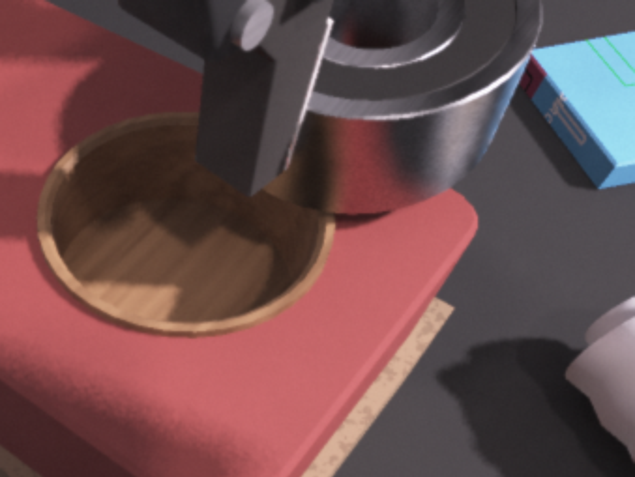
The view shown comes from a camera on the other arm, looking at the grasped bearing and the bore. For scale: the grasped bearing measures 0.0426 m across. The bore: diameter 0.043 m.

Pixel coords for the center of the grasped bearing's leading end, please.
[352, 114]

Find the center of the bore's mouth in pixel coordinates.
[182, 211]

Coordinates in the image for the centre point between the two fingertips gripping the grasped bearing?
[351, 83]

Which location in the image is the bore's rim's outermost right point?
[318, 237]

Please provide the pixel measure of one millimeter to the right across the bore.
6.2

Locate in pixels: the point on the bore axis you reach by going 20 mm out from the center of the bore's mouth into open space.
[198, 106]

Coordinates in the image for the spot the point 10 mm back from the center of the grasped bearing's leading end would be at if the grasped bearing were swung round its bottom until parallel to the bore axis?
[372, 59]

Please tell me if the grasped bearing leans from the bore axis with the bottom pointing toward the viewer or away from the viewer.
away

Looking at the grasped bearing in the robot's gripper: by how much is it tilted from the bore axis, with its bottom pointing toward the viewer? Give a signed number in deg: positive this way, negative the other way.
-4

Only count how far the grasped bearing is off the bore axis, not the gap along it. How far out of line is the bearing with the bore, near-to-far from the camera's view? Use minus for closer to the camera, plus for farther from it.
+24.9 mm

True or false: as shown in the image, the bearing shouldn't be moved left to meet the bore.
False

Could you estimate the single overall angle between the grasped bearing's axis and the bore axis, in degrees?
7
